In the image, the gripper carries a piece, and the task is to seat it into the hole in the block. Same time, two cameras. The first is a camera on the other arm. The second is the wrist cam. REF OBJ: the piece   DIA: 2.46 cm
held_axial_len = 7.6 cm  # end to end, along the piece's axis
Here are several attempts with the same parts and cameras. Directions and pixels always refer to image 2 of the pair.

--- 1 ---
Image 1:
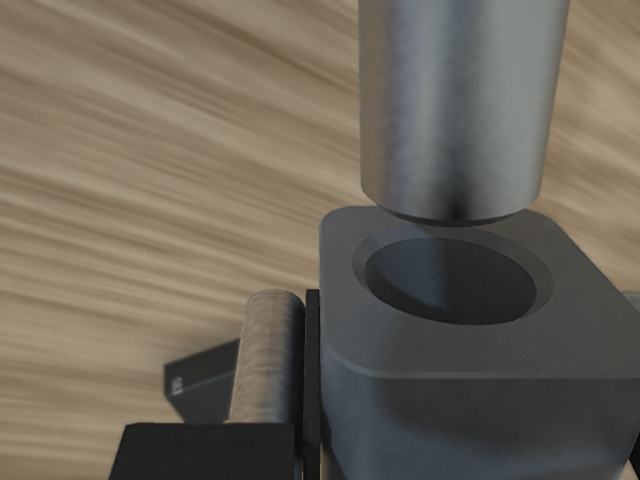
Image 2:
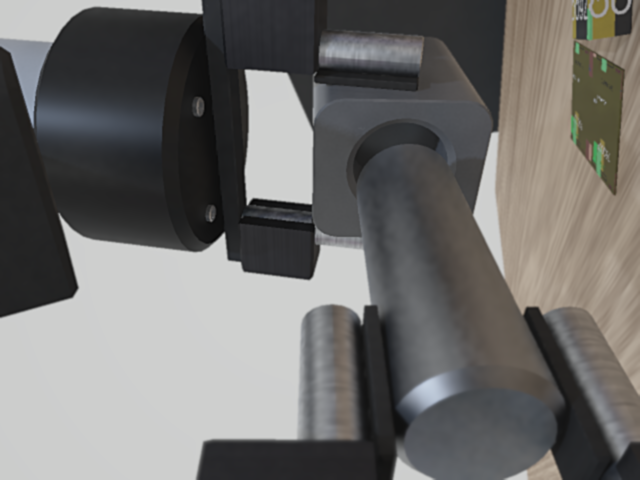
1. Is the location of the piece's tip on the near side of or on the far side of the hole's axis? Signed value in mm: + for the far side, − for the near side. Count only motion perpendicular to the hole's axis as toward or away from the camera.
-2
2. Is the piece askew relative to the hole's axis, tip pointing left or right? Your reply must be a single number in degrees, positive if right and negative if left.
-1
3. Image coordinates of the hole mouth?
[401, 170]
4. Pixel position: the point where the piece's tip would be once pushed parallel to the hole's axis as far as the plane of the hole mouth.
[397, 162]
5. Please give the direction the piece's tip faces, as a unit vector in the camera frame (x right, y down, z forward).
[0.00, -0.54, 0.84]

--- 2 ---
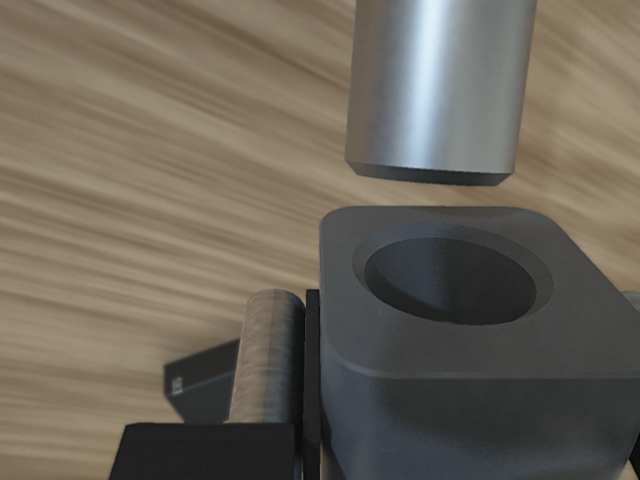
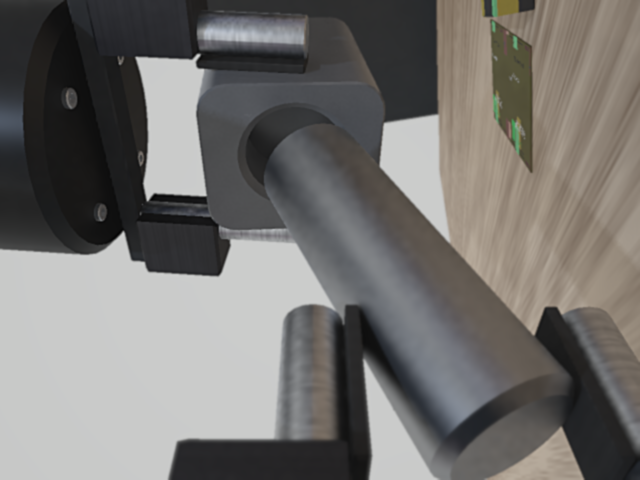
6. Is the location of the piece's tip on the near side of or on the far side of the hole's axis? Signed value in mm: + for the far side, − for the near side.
-4
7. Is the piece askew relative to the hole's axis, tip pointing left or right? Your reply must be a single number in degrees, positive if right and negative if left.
-17
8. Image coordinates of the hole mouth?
[295, 157]
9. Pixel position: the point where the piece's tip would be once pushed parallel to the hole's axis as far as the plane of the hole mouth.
[305, 141]
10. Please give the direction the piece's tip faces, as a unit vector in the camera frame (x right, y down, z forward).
[-0.39, -0.61, 0.69]

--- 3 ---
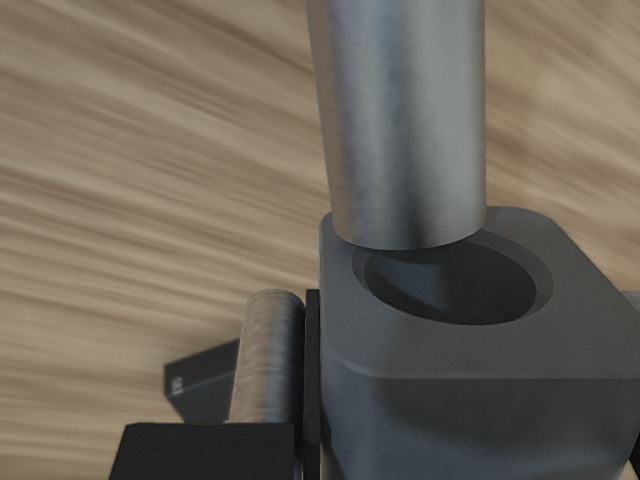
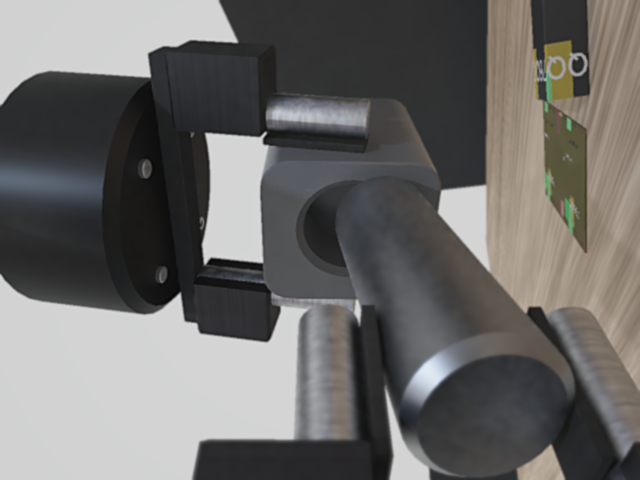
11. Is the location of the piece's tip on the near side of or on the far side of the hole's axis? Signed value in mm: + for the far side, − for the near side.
-4
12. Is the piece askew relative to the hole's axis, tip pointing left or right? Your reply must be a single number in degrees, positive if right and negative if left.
-6
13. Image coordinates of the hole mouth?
[351, 231]
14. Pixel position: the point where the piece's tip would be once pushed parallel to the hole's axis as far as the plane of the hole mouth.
[379, 214]
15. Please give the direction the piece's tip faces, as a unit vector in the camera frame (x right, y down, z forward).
[-0.09, -0.39, 0.92]

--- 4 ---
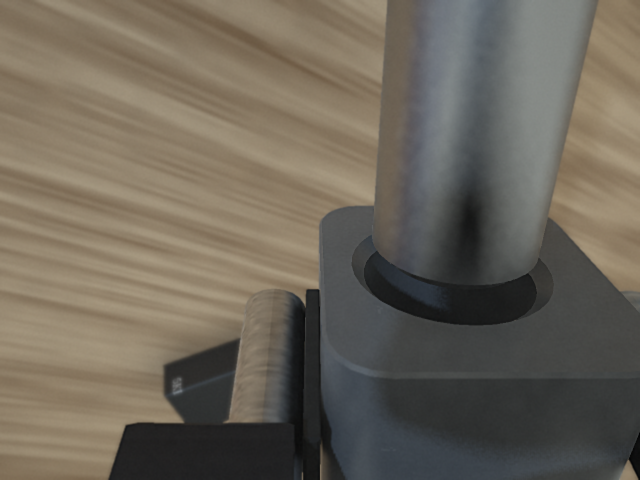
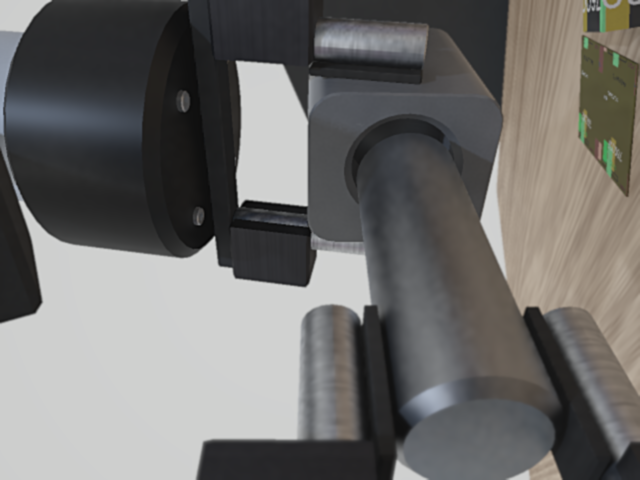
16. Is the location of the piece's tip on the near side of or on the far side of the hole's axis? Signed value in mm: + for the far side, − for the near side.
0
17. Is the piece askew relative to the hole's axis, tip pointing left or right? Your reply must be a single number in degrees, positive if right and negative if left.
0
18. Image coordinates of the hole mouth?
[403, 169]
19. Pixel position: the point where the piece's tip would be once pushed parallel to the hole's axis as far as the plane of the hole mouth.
[403, 169]
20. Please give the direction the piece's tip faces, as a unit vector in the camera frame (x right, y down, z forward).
[0.00, -0.59, 0.81]

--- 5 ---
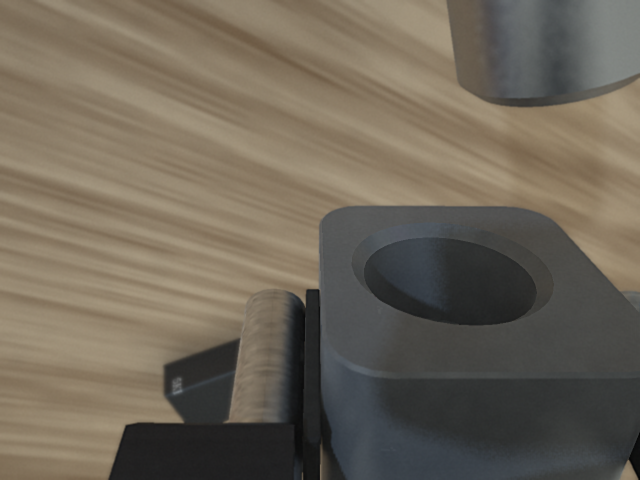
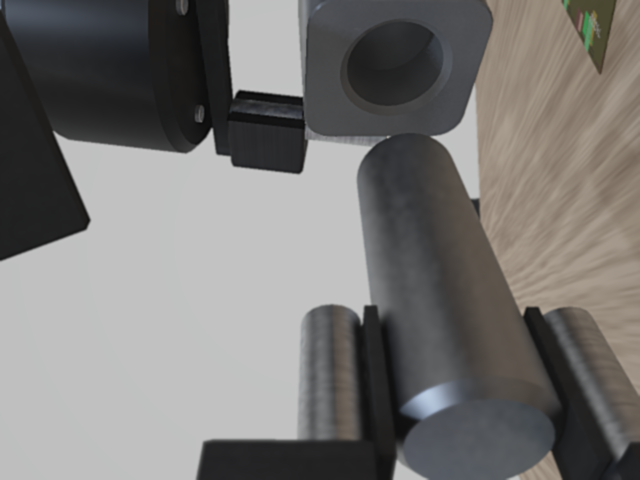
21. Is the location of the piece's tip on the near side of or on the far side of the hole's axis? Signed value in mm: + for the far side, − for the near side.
9
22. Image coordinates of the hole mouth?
[396, 71]
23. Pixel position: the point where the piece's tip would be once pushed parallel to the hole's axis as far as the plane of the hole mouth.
[388, 101]
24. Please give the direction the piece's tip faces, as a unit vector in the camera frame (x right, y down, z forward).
[0.00, -0.59, 0.81]

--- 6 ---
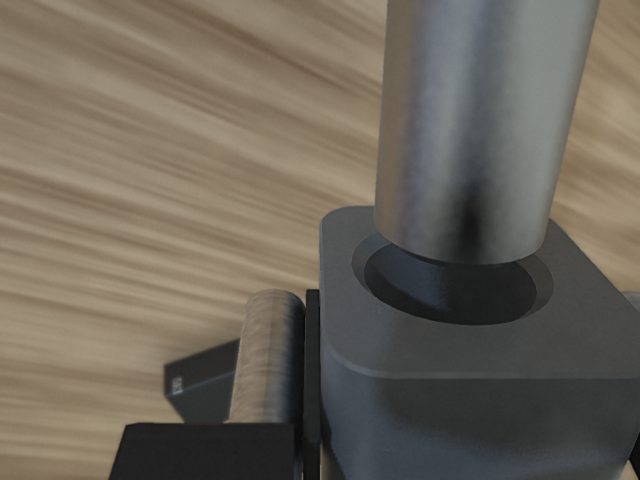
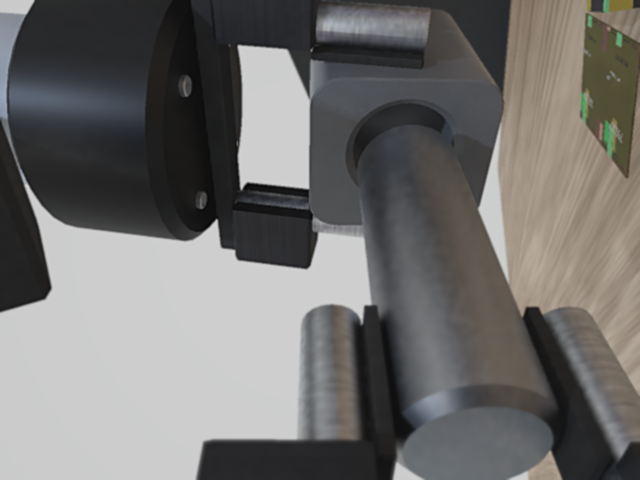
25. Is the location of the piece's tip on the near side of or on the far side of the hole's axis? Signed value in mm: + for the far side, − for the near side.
0
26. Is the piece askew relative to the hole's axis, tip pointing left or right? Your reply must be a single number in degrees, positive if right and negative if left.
0
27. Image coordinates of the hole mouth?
[404, 154]
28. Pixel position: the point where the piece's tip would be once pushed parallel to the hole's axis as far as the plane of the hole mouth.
[402, 154]
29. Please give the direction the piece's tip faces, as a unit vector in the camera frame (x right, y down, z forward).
[0.00, -0.63, 0.78]
